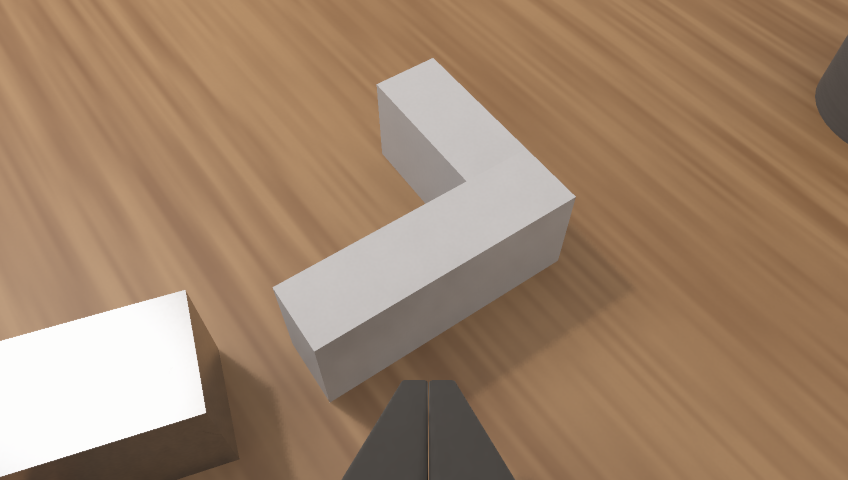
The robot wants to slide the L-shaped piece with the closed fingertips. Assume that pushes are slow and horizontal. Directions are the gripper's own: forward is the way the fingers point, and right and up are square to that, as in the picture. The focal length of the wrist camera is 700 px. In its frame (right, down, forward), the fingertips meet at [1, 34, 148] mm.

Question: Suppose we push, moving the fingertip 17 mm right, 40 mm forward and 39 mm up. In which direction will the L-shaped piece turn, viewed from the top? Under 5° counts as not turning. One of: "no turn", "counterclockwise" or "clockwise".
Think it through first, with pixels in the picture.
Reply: The push goes from [428, 402] to [496, 194].
In the picture, it goes mostly up.
The center of mass is at [437, 224]. Projected to the push's height, it's at [437, 201].
The push's line passes right of the center of mass.
Pushing up, right of the center of mass, turns it counterclockwise.
Answer: counterclockwise

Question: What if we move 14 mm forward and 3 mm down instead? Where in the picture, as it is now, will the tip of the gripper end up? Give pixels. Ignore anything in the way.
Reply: [428, 390]

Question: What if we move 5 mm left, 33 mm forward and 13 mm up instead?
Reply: [410, 298]

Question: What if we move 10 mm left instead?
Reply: [380, 402]
